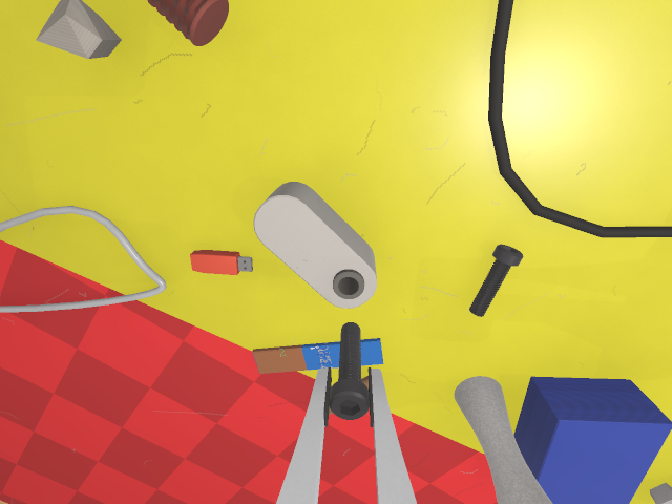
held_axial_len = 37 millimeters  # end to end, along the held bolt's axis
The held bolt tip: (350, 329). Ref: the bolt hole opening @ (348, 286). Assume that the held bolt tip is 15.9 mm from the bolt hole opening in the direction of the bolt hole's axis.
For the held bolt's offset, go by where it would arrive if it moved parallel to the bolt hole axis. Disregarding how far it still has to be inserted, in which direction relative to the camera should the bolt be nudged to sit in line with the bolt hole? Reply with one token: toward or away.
toward

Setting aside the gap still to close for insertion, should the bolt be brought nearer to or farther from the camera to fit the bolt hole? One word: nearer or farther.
nearer
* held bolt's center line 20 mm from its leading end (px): (350, 365)
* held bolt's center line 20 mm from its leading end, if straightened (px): (349, 365)
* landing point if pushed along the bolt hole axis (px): (351, 307)
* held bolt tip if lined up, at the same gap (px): (347, 306)
